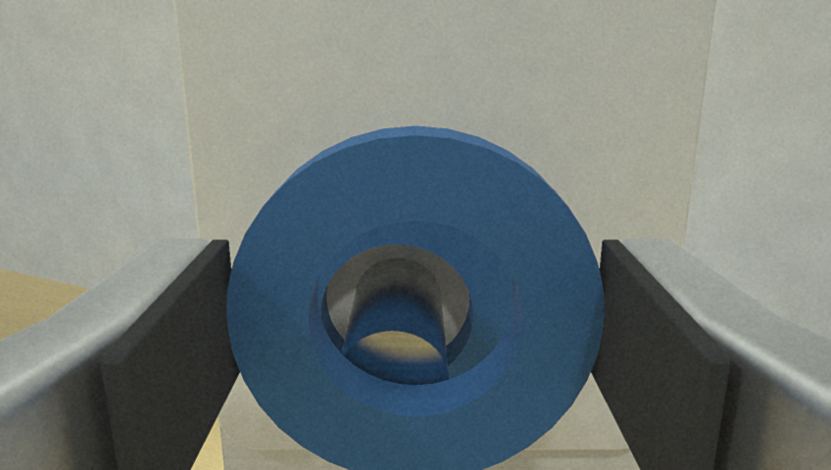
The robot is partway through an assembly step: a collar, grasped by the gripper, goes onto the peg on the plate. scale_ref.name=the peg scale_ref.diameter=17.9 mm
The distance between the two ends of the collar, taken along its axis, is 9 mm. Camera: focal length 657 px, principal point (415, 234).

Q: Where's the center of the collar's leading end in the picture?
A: (415, 298)

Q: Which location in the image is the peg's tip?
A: (392, 382)

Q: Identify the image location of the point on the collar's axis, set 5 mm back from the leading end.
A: (415, 312)

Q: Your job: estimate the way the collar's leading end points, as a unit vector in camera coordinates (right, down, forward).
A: [0.00, -0.30, 0.95]

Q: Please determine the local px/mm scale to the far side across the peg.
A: 5.6

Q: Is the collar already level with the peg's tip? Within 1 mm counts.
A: yes

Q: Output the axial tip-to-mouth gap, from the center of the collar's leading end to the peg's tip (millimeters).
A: 0.4 mm

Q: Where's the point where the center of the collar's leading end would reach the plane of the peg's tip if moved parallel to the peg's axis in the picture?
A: (415, 297)

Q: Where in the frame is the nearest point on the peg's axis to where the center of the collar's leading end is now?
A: (392, 383)

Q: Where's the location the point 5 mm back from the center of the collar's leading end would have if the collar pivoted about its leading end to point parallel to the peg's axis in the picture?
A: (415, 312)

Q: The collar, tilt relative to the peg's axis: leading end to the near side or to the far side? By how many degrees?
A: 0 deg

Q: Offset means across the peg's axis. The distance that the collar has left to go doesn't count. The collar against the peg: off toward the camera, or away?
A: toward the camera

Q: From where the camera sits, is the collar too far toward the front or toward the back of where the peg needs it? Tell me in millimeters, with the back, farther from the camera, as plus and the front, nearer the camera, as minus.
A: -14.7 mm

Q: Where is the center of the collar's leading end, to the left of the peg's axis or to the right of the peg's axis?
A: right

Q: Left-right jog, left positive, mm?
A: 3.0 mm
